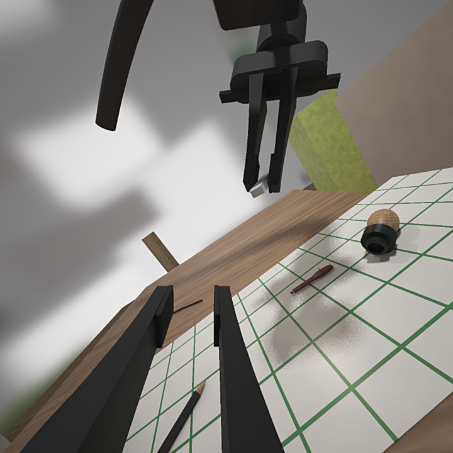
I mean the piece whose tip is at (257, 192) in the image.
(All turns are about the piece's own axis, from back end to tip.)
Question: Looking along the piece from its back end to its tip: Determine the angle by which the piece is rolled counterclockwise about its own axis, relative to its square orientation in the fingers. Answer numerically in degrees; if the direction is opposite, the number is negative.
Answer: -31
